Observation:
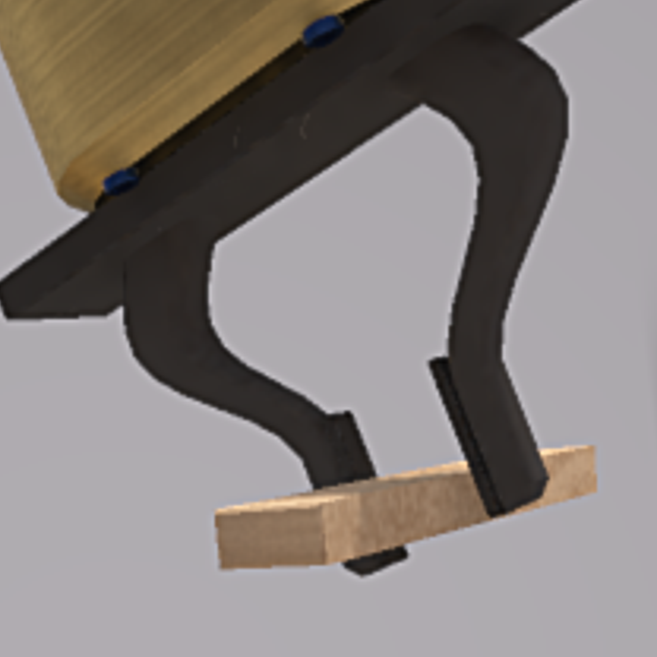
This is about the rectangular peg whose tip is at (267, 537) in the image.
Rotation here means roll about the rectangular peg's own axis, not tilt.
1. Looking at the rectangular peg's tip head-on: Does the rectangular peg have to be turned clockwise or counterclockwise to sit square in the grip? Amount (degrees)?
19° counterclockwise
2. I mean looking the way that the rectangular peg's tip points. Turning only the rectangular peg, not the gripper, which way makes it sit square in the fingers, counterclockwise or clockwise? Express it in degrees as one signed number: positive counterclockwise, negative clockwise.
-19
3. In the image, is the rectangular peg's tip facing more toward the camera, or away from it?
Toward
